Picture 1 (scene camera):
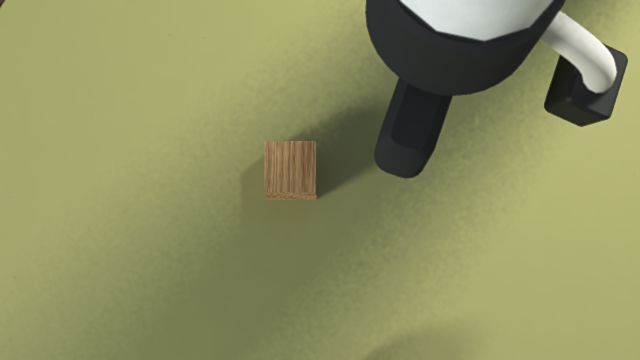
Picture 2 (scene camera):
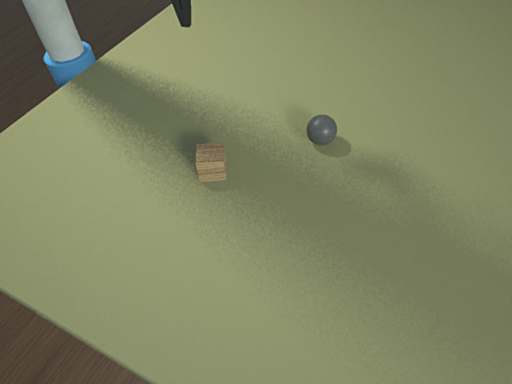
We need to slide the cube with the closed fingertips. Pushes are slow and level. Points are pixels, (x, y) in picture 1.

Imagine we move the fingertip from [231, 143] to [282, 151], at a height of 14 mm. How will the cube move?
It slides, and turns clockwise by about 20° (seen from above).
